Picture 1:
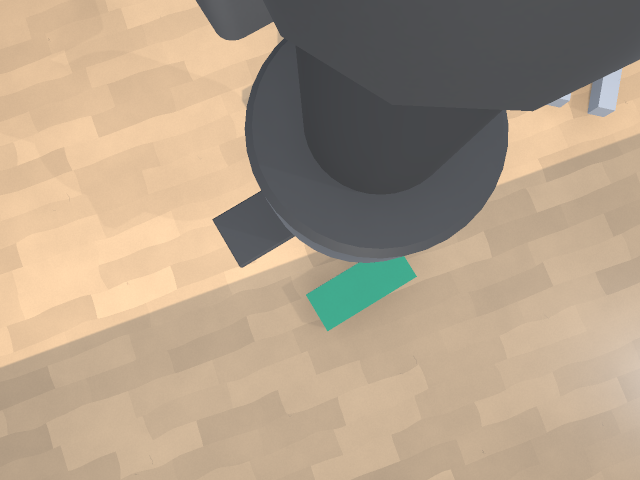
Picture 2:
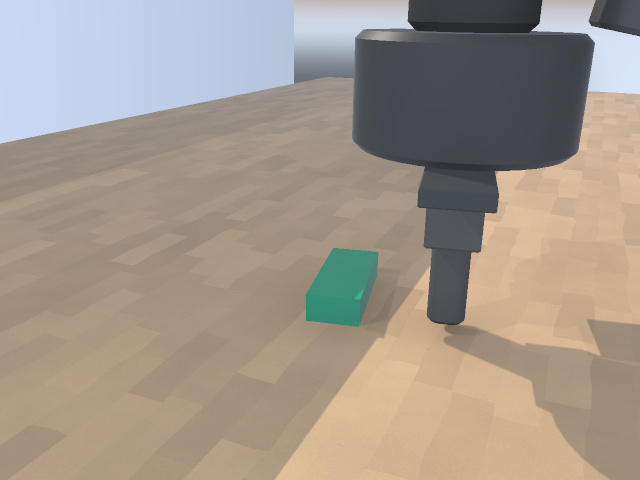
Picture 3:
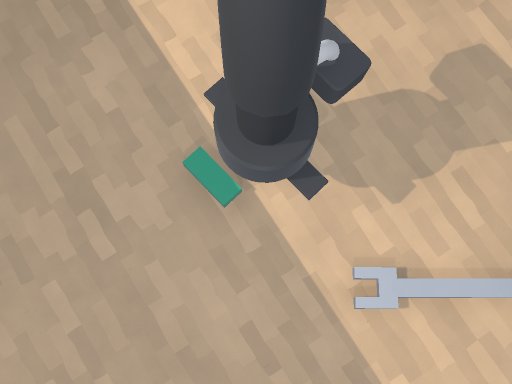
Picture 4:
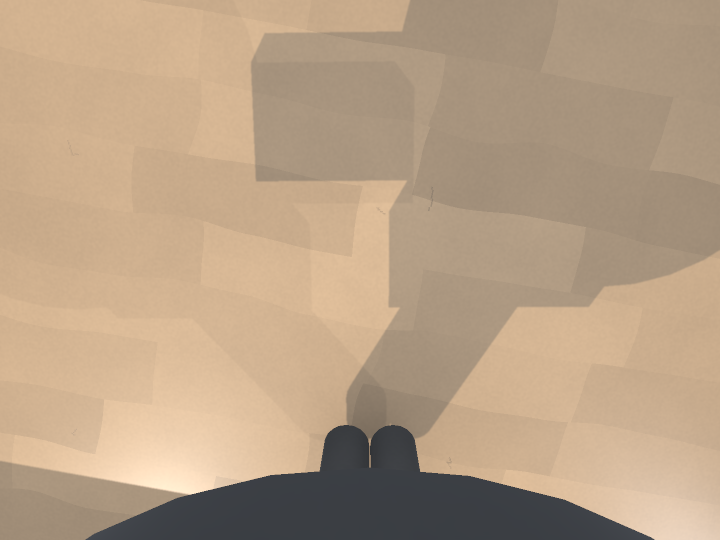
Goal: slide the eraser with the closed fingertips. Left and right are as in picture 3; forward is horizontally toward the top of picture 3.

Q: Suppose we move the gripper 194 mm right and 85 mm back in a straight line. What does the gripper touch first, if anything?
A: Nothing
